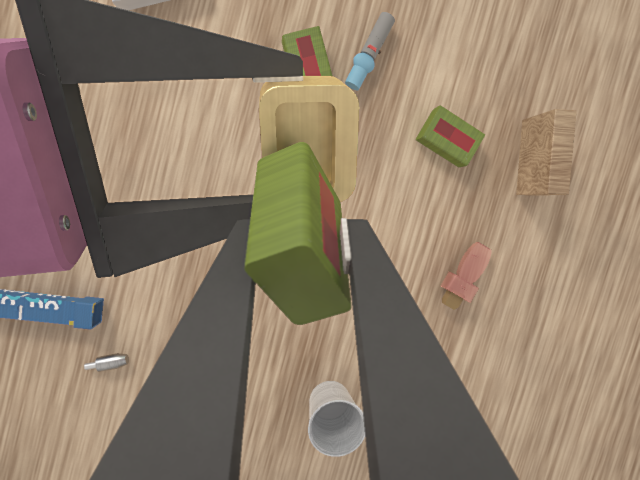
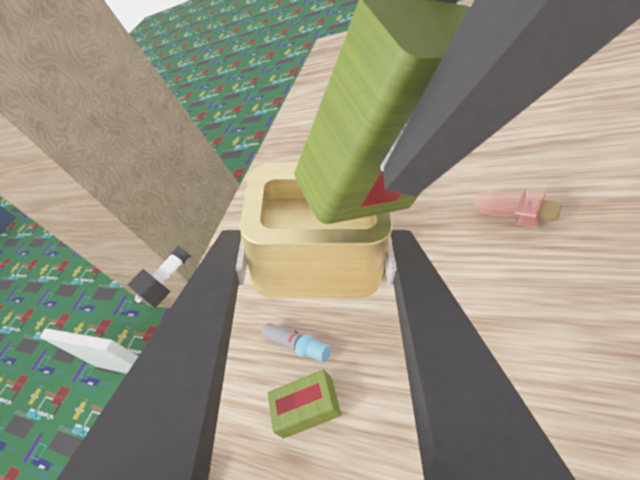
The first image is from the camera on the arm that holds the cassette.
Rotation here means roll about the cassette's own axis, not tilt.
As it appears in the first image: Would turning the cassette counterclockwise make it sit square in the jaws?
no
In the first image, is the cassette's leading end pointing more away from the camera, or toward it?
away
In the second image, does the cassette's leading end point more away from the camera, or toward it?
away
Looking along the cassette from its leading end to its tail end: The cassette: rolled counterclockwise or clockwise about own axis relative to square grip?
clockwise
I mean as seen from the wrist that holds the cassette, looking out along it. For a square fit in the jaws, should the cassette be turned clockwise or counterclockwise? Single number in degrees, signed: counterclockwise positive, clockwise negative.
-26
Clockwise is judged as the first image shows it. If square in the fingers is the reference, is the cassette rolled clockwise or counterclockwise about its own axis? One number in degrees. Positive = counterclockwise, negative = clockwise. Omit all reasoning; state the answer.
26
